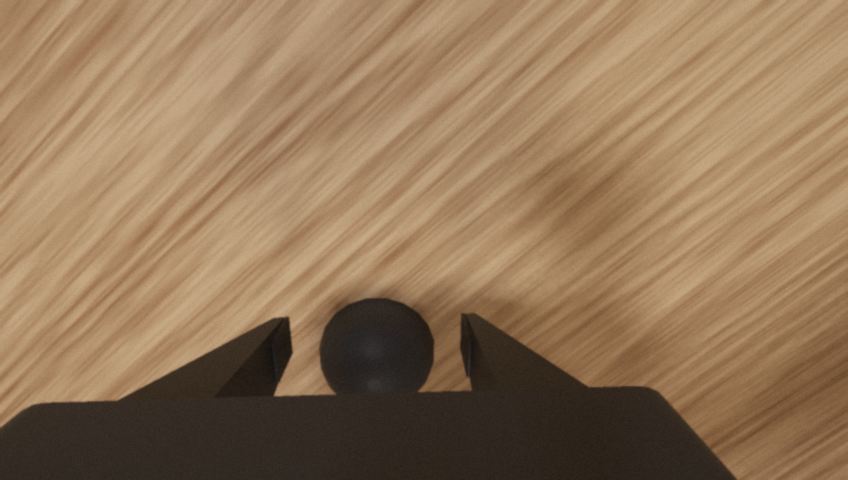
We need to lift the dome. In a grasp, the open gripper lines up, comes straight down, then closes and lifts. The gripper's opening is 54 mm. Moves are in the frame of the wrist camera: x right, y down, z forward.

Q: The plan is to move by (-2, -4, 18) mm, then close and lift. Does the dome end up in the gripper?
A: No.
